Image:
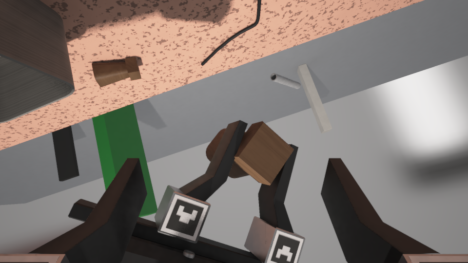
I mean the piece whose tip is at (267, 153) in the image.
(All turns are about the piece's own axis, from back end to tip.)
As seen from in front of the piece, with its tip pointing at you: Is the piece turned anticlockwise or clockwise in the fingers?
Clockwise

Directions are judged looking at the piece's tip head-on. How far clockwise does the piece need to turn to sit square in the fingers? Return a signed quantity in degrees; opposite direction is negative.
-17

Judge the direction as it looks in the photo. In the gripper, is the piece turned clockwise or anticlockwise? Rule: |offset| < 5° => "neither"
Clockwise
